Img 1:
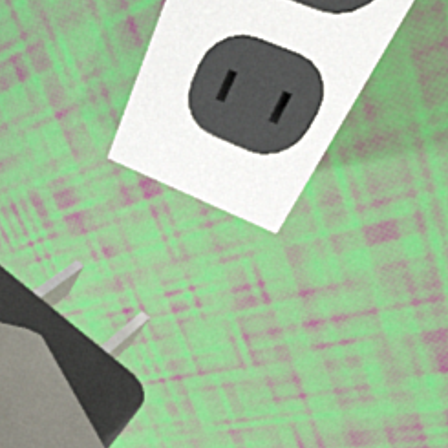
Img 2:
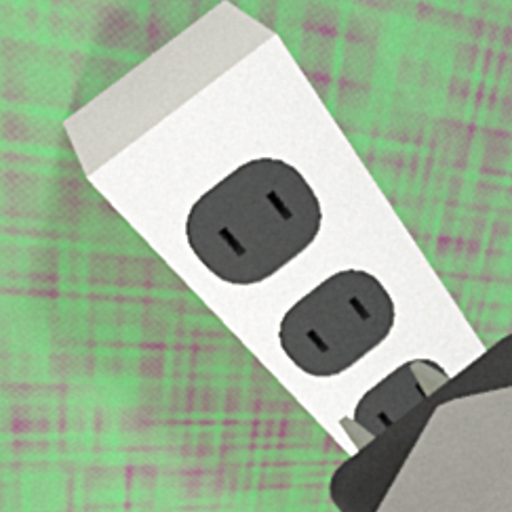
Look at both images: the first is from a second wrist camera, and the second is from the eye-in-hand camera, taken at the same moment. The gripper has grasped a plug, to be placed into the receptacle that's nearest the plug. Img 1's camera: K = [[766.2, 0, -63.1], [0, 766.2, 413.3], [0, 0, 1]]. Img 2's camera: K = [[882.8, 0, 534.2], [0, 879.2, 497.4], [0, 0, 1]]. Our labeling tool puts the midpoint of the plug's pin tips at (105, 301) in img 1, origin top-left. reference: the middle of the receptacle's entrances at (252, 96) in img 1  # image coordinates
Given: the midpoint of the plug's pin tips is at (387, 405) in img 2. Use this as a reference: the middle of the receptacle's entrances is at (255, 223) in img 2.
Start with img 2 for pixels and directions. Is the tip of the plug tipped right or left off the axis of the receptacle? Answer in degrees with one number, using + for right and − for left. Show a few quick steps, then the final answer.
Tip at (387, 405)
10 mm back along its center line: (422, 430)
If it were straight, that would be at (414, 441)
The difference has a component of 9.3 px right
At about 7.3 px/mm, that's 9.3 / 7.3 = 1.3 mm
Its tail end leans asin(1.3 / 10) = 7° that way, so its tip points left
Answer: -7

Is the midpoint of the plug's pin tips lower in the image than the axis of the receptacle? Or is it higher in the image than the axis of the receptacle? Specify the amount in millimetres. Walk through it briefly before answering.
Tip at (387, 405), receptacle at (255, 223)
Gap along the axis ≈ 87.5 mm
Pushed straight in, it lands at (234, 206)
Its miss has a component of 21.2 px up in the image
Scale that way ≈ 4.74 px/mm
Offset = 21.2 / 4.74 = 4.5 mm
Answer: 4.5 mm higher

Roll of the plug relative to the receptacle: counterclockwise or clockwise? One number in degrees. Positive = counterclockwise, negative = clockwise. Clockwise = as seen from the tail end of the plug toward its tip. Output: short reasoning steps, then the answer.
Across its tip, its midline runs from (347, 436) to (426, 375)
Matched to the receptacle, that would run from (350, 441) to (423, 371)
So it's rolled about 7° clockwise
Answer: -7
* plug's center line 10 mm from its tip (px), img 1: (69, 330)
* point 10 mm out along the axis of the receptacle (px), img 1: (241, 110)
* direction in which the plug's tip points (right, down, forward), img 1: [0.66, -0.51, 0.56]
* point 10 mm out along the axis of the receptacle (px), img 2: (268, 240)
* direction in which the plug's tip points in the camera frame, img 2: [-0.58, -0.40, 0.71]
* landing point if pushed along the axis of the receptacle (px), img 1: (246, 122)

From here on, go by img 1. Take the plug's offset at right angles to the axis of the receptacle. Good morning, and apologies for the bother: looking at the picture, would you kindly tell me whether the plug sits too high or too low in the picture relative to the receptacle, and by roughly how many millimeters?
Too low, by 5.8 mm

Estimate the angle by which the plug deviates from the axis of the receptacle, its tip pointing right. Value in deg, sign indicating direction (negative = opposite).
10

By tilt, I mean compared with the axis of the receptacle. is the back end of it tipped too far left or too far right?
left
